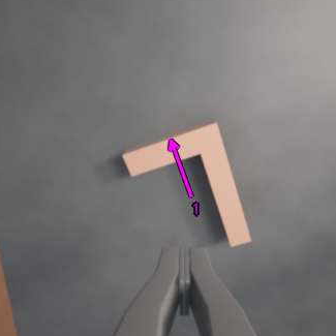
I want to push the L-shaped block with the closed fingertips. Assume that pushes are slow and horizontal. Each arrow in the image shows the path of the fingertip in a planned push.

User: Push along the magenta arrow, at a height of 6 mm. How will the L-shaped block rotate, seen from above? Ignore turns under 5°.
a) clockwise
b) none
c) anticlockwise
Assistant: a
